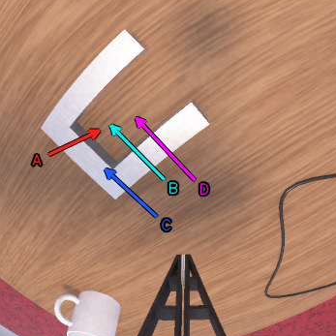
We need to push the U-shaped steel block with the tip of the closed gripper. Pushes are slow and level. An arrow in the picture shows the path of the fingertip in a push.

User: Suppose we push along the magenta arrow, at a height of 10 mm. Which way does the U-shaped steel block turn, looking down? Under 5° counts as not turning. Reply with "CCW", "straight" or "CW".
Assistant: CCW
